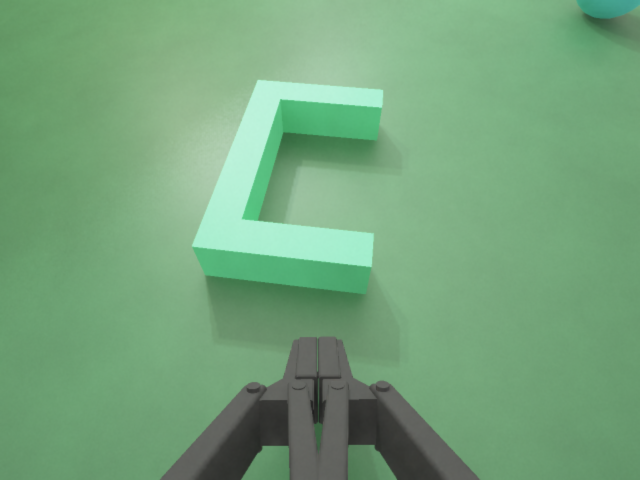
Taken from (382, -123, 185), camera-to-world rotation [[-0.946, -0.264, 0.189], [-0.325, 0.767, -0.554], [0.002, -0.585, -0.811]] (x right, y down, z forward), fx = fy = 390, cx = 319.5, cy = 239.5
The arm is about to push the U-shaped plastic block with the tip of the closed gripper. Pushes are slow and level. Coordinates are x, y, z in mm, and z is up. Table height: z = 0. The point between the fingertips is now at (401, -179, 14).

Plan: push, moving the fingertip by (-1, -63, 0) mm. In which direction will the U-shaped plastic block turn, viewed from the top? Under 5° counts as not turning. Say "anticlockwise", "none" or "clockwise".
anticlockwise
